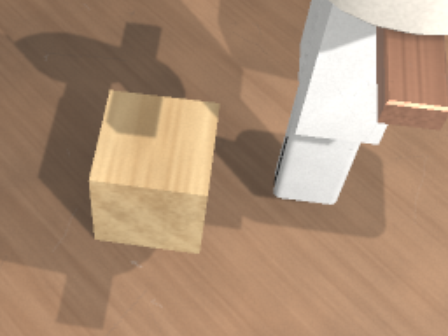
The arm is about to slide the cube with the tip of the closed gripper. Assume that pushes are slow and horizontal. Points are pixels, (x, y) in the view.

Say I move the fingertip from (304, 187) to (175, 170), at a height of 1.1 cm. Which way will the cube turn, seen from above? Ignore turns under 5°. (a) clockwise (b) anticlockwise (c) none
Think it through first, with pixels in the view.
In the view, it goes mostly left.
The center of mass is at (155, 173). Projected to the push's height, it's at (155, 185).
The push's line passes above the center of mass.
Pushing left, above the center of mass, turns it counterclockwise.
Answer: b
